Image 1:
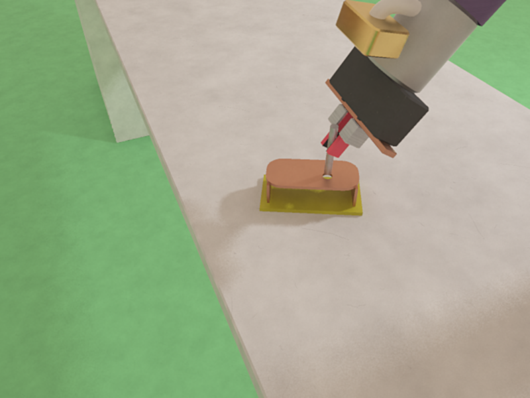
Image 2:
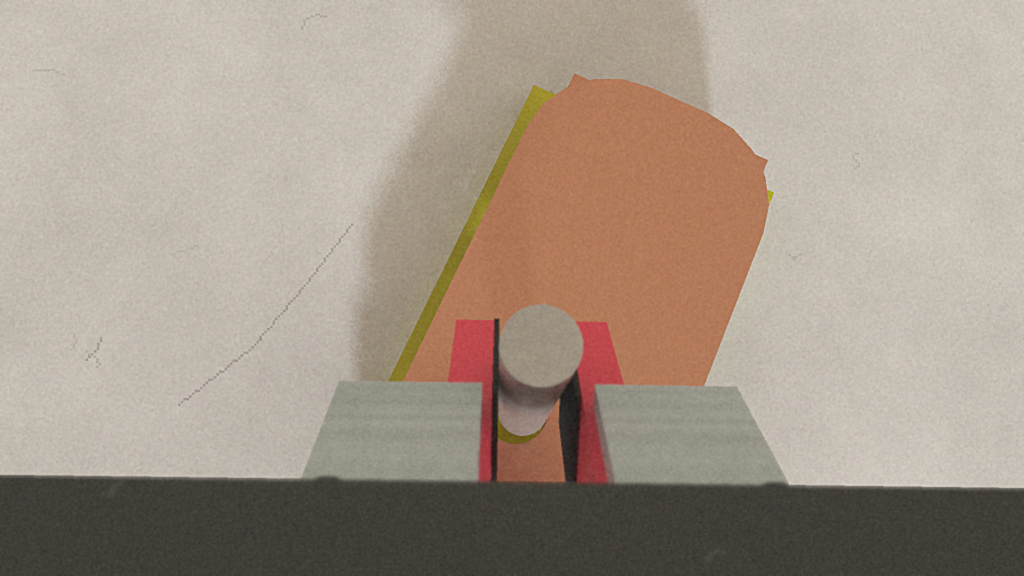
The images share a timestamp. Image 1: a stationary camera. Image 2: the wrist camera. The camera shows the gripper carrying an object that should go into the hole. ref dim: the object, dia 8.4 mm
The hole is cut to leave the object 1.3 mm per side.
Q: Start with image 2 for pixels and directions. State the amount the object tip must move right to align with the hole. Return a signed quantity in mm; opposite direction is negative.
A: -0.8
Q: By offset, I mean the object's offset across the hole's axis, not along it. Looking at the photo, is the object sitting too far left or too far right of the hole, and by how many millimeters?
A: Too far right, 0.8 mm
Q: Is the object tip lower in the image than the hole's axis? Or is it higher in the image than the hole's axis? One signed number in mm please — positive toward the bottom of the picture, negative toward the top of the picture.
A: 0.3
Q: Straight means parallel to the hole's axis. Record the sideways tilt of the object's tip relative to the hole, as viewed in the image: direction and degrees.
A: Right, 4°
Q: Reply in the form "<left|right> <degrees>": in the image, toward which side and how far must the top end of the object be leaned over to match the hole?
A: right 4
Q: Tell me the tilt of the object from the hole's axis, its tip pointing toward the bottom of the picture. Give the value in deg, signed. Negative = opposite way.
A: 0
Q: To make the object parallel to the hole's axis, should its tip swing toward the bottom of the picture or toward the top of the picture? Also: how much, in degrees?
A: 0 deg
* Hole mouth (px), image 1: [327, 175]
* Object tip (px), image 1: [327, 172]
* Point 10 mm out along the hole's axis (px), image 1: [328, 168]
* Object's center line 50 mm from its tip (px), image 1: [332, 135]
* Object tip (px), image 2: [522, 410]
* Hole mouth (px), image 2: [515, 411]
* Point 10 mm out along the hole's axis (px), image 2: [521, 404]
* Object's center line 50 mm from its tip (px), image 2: [535, 364]
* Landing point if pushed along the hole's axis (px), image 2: [520, 413]
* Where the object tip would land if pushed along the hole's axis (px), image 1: [327, 175]
